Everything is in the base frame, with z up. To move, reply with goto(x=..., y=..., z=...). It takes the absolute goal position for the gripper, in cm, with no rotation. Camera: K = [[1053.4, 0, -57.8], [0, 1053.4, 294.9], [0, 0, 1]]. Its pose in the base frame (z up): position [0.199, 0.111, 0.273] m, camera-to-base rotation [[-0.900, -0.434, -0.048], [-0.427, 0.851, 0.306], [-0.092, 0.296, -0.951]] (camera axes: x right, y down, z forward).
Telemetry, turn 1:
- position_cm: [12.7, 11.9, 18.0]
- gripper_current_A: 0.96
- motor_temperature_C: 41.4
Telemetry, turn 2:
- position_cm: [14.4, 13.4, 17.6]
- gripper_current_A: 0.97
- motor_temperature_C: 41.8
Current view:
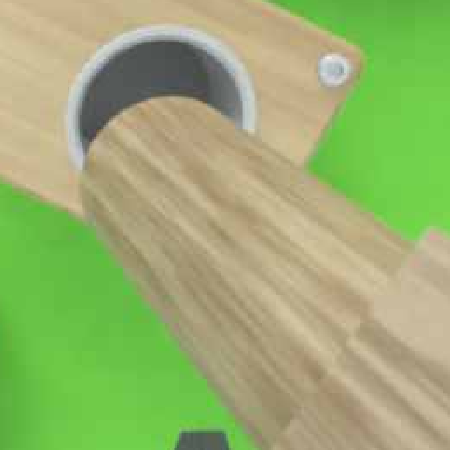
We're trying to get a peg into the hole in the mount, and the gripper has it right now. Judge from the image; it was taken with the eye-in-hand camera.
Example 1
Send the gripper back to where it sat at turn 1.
goto(x=12.7, y=11.9, z=18.0)

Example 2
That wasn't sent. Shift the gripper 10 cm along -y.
goto(x=14.4, y=3.4, z=17.6)

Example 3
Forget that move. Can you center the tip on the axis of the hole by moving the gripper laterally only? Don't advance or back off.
goto(x=14.5, y=12.7, z=17.6)
